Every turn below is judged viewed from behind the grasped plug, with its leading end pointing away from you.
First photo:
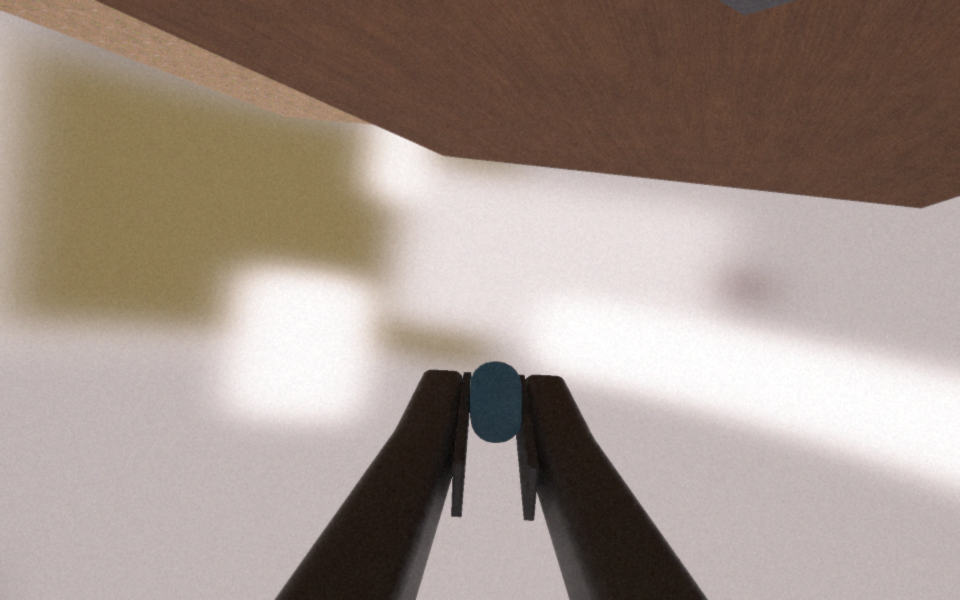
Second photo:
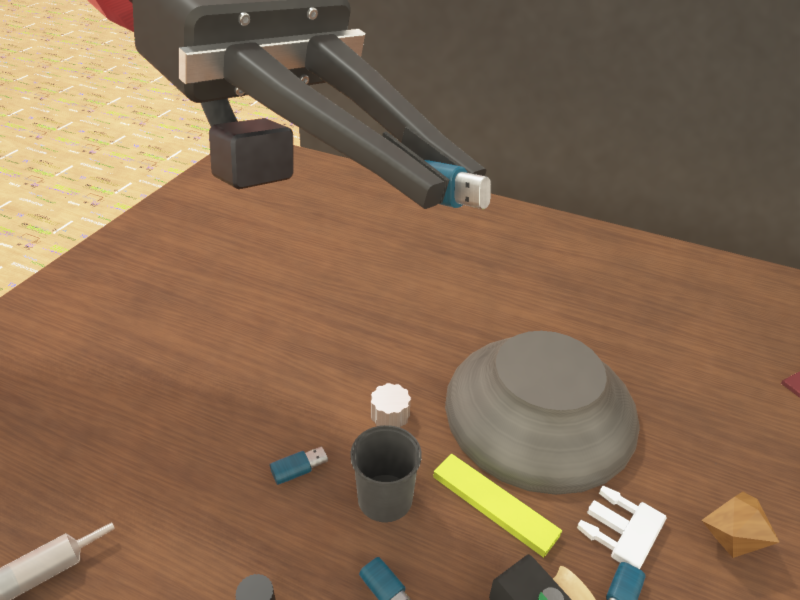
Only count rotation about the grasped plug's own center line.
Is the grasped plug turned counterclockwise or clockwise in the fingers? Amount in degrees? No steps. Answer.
counterclockwise, 3°
